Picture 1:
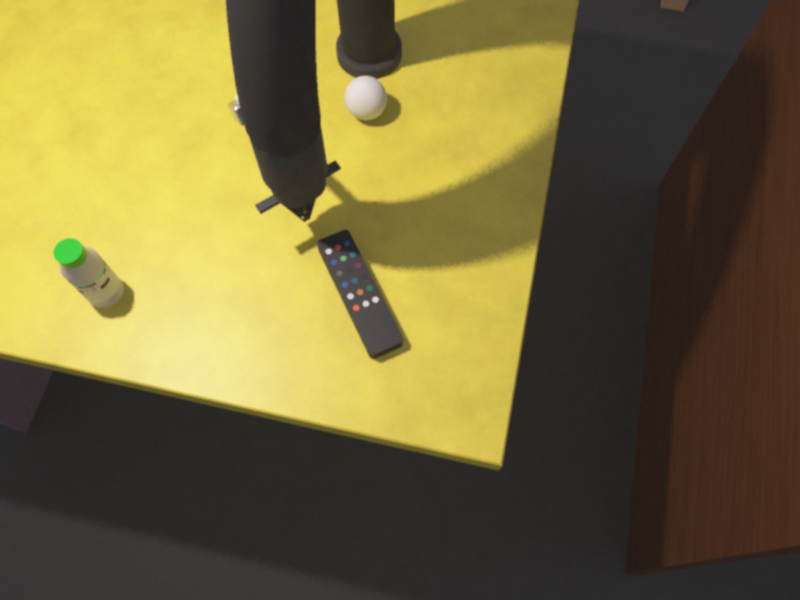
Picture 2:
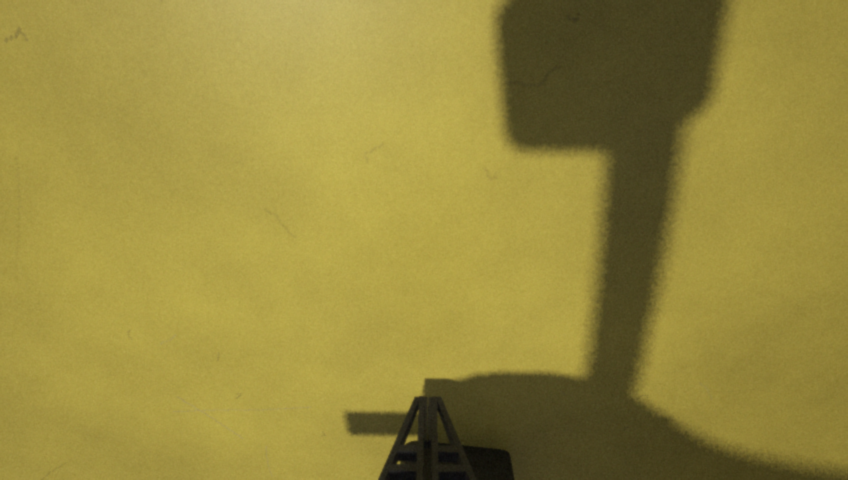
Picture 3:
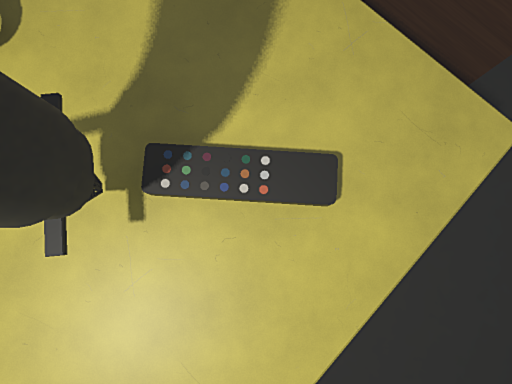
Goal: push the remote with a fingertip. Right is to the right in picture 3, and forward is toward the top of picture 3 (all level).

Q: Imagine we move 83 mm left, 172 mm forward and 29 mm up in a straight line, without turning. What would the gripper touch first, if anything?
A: Nothing
